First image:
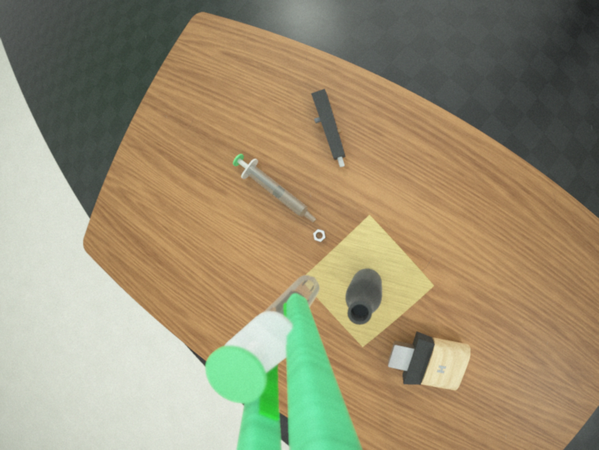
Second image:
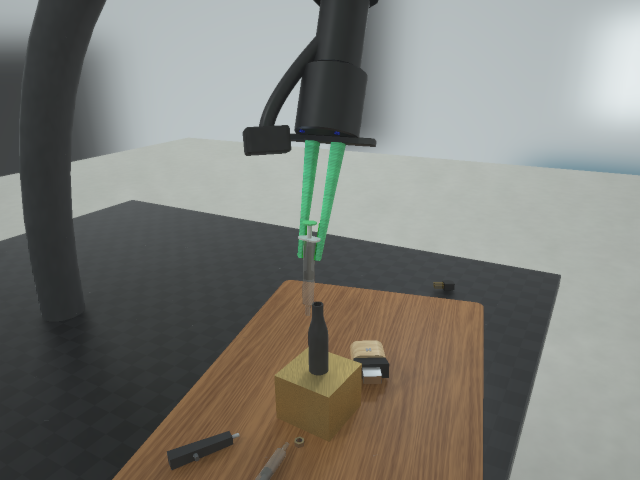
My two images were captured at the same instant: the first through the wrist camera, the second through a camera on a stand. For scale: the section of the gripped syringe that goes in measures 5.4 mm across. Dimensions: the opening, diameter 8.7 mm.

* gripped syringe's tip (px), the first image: (311, 281)
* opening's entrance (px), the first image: (359, 313)
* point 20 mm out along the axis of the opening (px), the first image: (356, 325)
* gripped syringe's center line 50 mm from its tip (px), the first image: (286, 313)
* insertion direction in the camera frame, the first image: [0.24, 0.00, 0.97]
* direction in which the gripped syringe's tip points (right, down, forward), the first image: [0.21, -0.05, 0.98]
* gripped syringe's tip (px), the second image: (307, 315)
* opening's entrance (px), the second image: (317, 304)
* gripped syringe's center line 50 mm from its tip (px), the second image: (308, 267)
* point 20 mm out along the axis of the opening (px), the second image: (317, 286)
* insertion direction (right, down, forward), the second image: [0.02, 0.93, 0.36]
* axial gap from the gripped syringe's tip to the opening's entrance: 1.5 mm
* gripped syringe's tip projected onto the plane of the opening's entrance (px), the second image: (308, 316)
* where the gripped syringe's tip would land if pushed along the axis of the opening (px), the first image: (312, 280)
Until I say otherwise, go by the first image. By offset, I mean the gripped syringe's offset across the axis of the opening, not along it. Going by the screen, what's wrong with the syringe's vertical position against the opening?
It's high
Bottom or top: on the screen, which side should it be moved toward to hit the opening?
bottom
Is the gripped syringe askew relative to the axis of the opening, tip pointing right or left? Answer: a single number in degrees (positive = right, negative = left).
-2
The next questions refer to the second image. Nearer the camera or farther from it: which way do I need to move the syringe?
Farther from it.
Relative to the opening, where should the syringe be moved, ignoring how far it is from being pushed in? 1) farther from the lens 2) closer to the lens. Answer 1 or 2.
1
